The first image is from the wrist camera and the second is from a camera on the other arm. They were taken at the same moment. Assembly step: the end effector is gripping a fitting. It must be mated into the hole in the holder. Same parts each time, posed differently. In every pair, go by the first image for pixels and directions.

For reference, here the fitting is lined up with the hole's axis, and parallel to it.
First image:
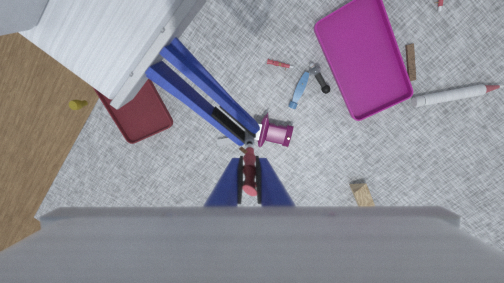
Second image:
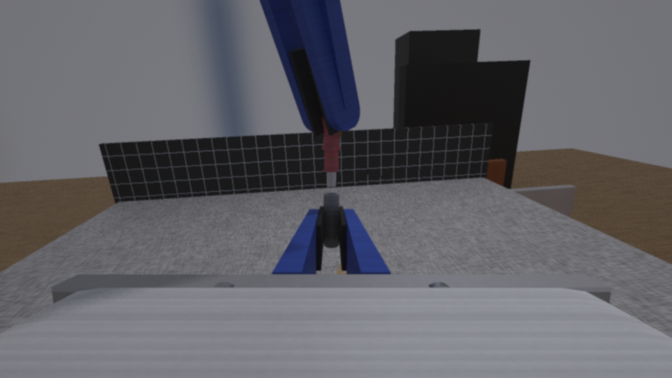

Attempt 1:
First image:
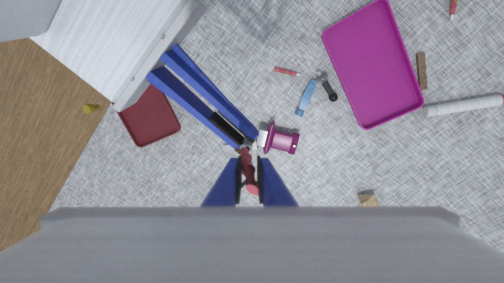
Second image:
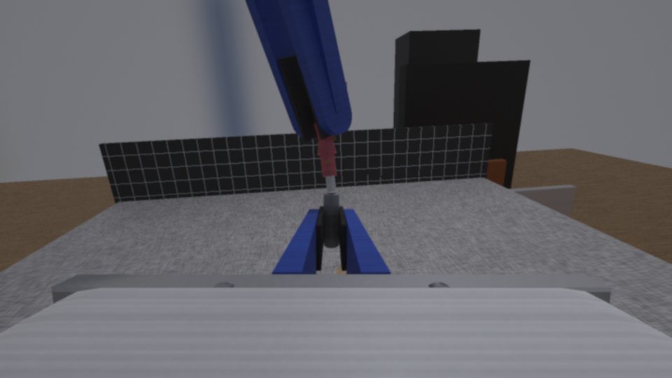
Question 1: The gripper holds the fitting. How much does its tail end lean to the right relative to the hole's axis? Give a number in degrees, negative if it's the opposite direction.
11
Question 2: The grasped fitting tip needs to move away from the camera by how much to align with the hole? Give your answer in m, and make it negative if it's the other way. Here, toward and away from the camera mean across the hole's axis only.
0.0023
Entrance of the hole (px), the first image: (247, 149)
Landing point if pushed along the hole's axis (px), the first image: (243, 145)
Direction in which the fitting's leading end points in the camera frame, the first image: [-0.13, -0.46, 0.88]

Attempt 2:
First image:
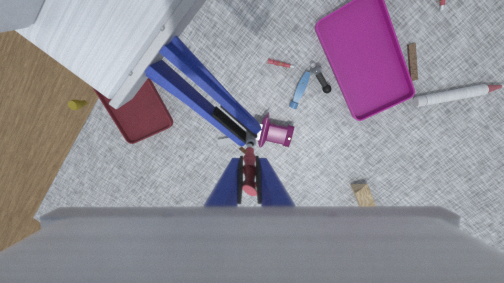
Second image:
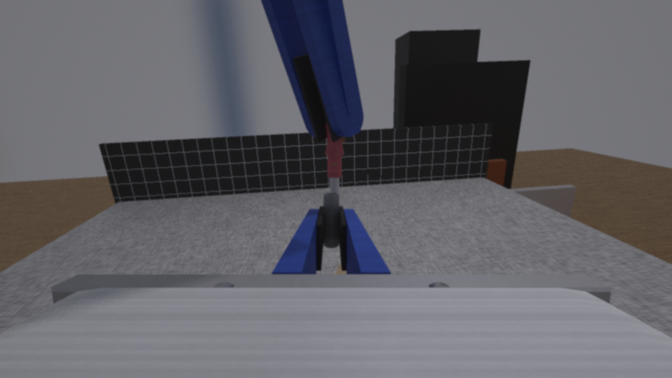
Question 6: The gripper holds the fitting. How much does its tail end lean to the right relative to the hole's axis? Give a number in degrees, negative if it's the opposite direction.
0
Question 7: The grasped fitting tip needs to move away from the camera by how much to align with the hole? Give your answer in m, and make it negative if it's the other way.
-0.0010
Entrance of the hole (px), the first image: (250, 144)
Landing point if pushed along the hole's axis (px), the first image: (249, 145)
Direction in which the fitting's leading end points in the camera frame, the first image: [0.00, -0.48, 0.88]

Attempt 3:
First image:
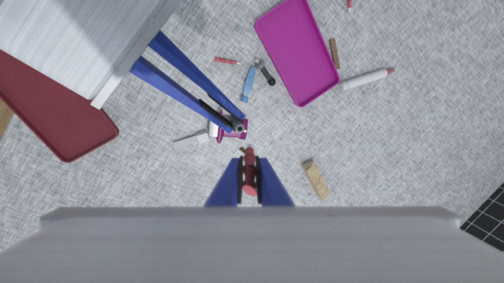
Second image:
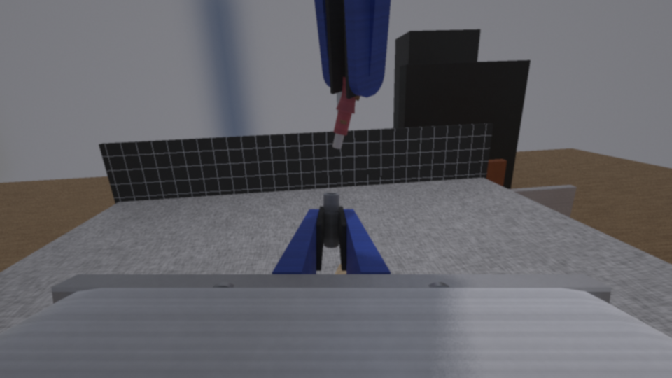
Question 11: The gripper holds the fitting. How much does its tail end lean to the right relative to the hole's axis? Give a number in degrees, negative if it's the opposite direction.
-18
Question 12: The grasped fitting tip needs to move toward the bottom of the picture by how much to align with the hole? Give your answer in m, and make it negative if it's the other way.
-0.0043
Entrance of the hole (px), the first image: (240, 129)
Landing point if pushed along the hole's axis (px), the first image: (241, 133)
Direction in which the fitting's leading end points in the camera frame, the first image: [0.00, -0.48, 0.88]

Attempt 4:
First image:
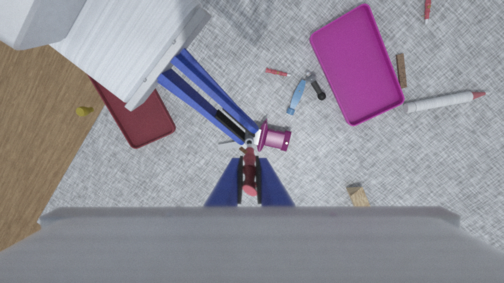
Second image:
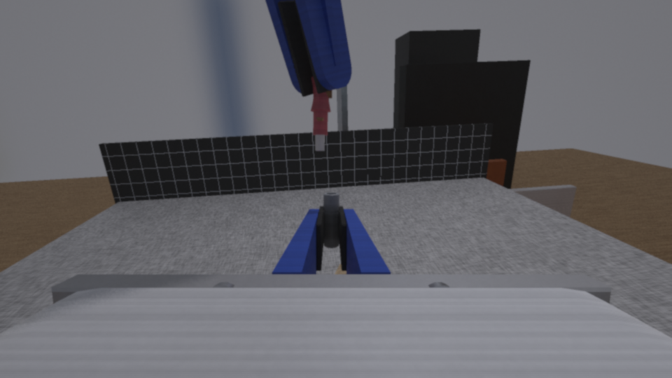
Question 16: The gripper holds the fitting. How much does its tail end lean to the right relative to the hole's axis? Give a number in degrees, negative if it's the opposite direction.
0
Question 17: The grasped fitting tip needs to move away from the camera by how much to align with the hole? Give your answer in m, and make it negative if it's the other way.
0.0066
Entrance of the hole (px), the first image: (249, 142)
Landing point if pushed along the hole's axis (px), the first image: (249, 134)
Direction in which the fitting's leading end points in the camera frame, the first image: [0.00, -0.48, 0.88]

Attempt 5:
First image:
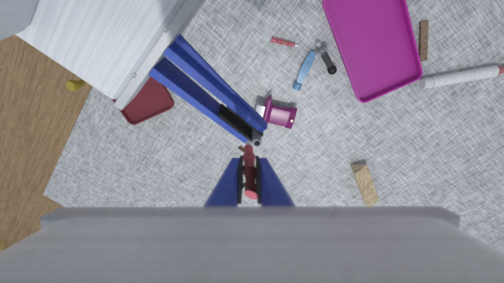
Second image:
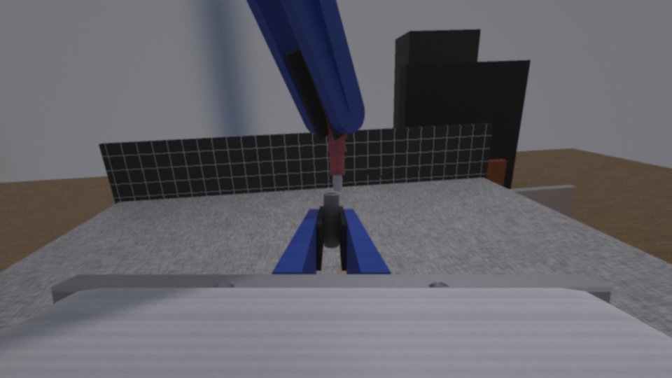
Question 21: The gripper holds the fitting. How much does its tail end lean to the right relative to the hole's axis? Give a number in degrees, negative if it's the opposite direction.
2
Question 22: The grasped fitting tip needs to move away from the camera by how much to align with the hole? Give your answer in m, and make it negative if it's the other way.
0.0027
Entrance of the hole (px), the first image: (257, 143)
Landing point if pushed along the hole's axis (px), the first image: (248, 140)
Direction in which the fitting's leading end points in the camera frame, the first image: [-0.04, -0.59, 0.81]
